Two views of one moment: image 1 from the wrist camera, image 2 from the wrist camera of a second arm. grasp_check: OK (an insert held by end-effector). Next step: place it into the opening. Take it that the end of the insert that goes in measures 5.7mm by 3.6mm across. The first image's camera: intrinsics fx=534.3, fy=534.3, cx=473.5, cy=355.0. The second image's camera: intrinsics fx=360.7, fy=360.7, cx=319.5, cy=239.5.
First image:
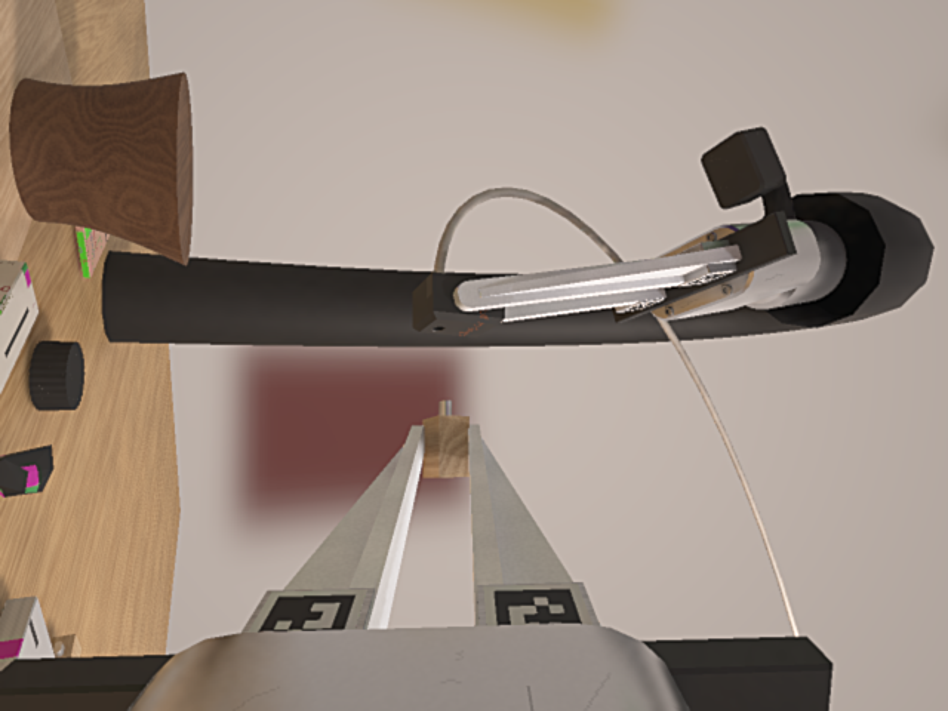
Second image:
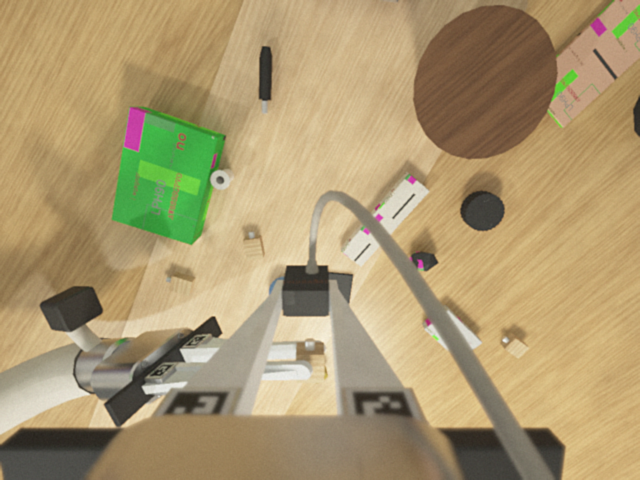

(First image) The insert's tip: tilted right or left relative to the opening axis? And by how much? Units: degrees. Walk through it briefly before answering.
Tip at (445,401)
20 mm back along its center line: (446,459)
If it were straight, that would be at (446,459)
The difference has a component of 0.0 px right
At about 2.92 px/mm, that's 0.0 / 2.92 = 0.0 mm
Its rear end leans asin(0.0 / 20) = 0° that way
Final answer: 0°
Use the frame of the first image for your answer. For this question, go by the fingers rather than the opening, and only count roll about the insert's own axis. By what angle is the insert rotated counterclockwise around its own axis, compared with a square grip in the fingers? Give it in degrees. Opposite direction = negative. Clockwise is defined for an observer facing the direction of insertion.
-24
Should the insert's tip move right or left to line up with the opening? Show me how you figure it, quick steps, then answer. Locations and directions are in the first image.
Tip at (445,401), opening at (438,329)
Gap along the axis ≈ 26.5 mm
Pushed straight in, it lands at (444,328)
Its miss has a component of 5.7 px right
Scale that way ≈ 2.77 px/mm
Offset = 5.7 / 2.77 = 2.1 mm
Final answer: Left
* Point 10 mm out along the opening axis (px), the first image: (439,356)
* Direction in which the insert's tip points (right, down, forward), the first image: [-0.02, -0.98, 0.21]
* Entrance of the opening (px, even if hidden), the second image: (312,297)
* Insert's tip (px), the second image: (310,340)
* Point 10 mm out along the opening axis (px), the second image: (312,313)
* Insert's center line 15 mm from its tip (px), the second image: (310,361)
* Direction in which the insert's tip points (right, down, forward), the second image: [0.00, -0.92, -0.38]
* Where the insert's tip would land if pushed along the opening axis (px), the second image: (309,299)
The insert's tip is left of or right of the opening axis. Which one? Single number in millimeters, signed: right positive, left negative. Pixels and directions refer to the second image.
-1.5
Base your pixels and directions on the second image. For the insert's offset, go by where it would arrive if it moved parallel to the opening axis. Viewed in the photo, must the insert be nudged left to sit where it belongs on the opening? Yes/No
No
